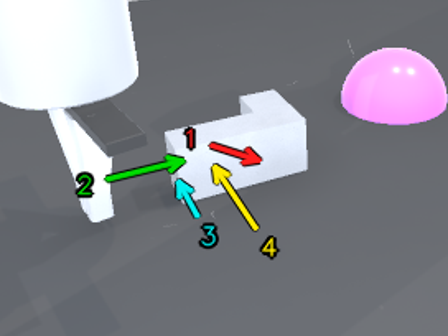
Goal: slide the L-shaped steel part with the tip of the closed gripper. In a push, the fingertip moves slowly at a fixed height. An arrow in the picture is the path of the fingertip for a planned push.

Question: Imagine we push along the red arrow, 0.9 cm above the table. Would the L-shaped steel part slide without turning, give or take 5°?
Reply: No
